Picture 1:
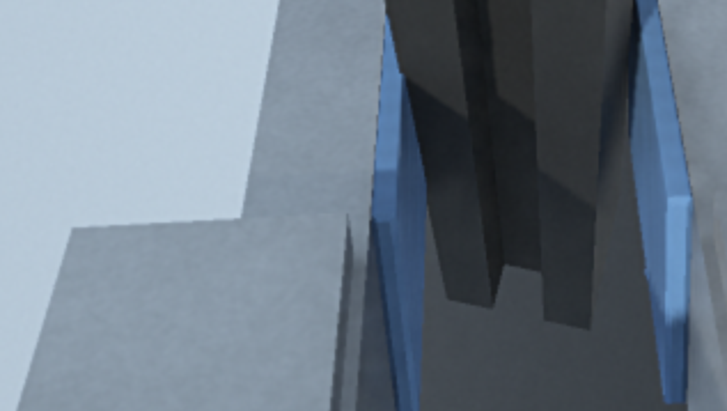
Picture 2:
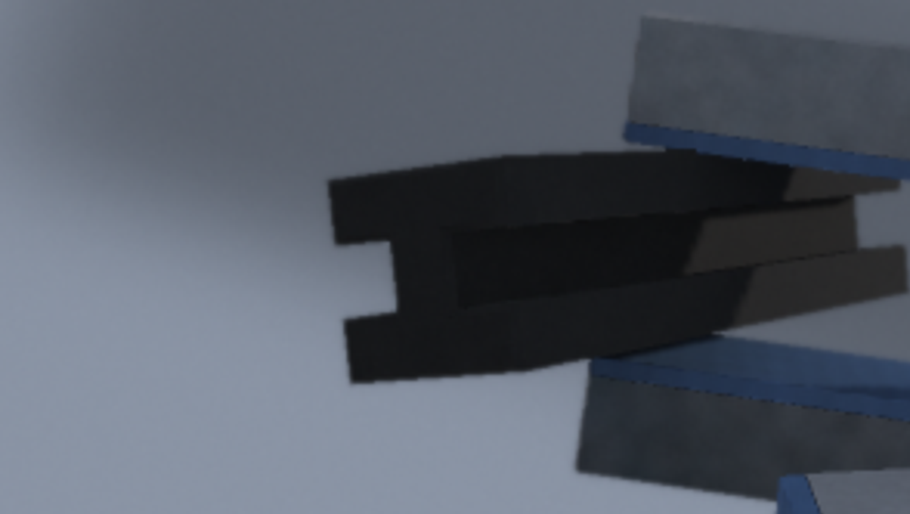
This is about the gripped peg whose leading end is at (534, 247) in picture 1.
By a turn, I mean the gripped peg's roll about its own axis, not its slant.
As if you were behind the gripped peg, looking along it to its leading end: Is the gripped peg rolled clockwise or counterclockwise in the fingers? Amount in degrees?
clockwise, 16°
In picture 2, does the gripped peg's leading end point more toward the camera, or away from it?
toward
